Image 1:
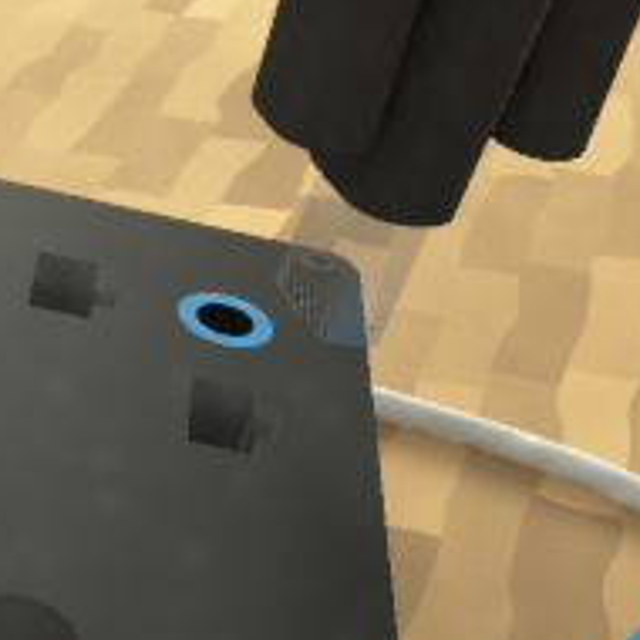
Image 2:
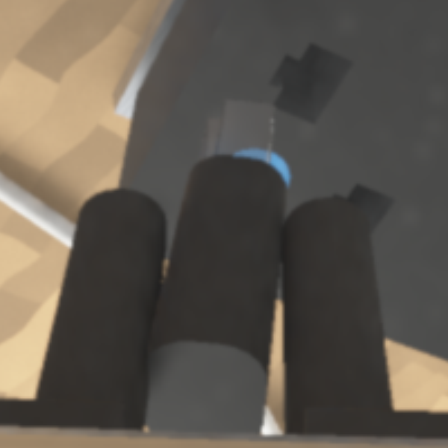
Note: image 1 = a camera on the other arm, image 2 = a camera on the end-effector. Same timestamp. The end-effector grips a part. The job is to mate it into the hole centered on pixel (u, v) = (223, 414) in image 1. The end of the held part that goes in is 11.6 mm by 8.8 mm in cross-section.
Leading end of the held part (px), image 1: (324, 315)
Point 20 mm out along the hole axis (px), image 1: (275, 249)
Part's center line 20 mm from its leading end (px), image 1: (396, 142)
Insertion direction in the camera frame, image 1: [-0.19, 0.81, 0.56]
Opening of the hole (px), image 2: (312, 84)
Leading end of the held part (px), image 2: (248, 135)
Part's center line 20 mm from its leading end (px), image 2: (232, 231)
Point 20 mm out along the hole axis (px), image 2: (318, 167)
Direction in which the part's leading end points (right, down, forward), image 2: [0.05, -0.54, 0.84]
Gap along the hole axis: 11.0 mm
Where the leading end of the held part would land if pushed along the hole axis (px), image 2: (249, 92)
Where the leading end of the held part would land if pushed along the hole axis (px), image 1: (294, 402)

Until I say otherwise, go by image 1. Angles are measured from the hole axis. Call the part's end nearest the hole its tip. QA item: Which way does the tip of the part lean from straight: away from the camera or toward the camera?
The tip leans 3° toward the camera.

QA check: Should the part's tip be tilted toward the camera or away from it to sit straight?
The tip should be tilted 3° away from the camera.

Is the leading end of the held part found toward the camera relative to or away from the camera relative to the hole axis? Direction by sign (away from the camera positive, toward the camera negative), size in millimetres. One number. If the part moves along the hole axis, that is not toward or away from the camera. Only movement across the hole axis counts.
6.6

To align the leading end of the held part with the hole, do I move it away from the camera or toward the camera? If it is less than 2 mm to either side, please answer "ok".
Toward

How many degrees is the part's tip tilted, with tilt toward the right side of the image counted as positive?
-4°

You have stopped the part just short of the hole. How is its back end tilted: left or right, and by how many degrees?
Right, 4°

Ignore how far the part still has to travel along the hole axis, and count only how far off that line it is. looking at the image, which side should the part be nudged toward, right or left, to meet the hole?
left

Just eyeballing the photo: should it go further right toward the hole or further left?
It should go further left.

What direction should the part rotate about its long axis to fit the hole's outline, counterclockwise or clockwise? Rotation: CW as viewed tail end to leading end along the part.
Clockwise

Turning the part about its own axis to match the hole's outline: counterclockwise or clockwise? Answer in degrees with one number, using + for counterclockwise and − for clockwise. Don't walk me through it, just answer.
-23

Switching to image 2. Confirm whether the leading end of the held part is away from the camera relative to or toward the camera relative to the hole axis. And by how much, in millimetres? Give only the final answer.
1.0 mm away
